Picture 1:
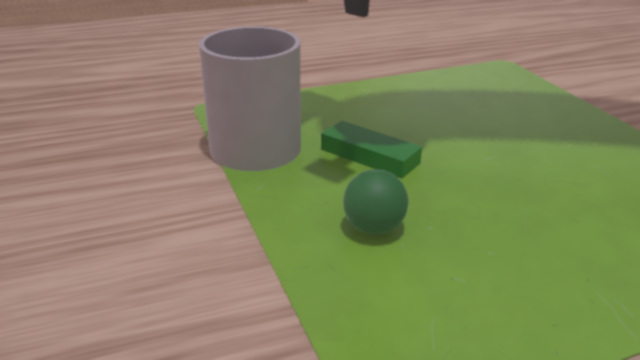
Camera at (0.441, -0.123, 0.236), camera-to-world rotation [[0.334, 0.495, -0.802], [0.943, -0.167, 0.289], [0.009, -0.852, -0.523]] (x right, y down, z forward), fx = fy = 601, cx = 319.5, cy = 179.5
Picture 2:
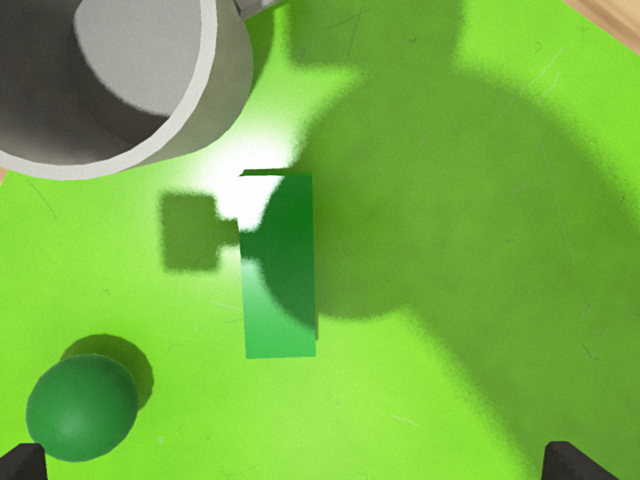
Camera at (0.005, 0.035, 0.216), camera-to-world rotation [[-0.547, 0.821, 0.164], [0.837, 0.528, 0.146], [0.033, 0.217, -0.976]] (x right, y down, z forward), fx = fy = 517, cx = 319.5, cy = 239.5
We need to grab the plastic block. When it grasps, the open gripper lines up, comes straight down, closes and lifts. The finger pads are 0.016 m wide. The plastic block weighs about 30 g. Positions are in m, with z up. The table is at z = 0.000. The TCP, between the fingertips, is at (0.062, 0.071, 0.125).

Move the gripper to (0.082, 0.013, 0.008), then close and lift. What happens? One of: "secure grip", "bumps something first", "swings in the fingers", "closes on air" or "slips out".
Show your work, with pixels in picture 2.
Open fingertips: (33, 255) and (276, 257)
Their height above the table: 0.008 m
Way in: a finger hits the plastic block at (276, 276).
Answer: bumps something first

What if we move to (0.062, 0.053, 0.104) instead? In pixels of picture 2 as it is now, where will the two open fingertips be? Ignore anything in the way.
(21, 376) and (443, 377)
